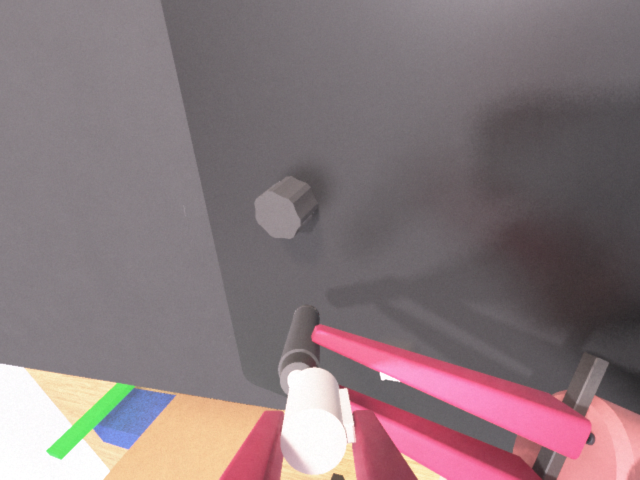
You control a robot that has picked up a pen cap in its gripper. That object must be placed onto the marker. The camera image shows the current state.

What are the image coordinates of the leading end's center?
[314, 392]
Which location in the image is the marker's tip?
[296, 387]
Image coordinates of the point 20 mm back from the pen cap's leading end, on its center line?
[313, 421]
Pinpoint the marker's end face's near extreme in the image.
[297, 381]
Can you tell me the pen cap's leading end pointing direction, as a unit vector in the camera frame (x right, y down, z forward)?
[0.00, -0.01, 1.00]
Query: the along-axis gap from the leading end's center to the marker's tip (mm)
1.8
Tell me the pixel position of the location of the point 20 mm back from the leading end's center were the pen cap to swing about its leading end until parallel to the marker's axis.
[313, 421]
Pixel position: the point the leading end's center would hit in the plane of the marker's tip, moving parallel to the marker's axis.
[314, 390]
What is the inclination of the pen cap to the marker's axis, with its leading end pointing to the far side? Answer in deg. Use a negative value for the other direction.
0
